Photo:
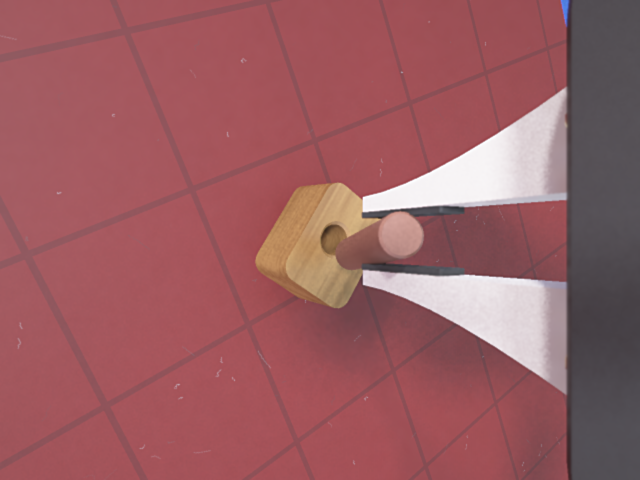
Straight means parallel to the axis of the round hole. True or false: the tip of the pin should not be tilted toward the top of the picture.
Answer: False
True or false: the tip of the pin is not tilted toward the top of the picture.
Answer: True
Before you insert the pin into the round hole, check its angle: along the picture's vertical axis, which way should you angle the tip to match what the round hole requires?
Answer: Up
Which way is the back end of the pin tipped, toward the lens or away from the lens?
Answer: Toward the lens
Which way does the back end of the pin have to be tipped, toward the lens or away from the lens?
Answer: Away from the lens
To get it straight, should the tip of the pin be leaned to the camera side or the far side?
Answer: Lean it 23.2° to the camera side.
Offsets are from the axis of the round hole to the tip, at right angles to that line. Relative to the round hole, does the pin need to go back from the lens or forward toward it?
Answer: Back from the lens, 0.7 mm.
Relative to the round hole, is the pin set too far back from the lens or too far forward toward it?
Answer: Too far forward toward the lens, 0.7 mm.
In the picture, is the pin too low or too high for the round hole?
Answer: It's too low in the picture.
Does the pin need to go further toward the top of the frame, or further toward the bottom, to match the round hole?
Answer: Further toward the top
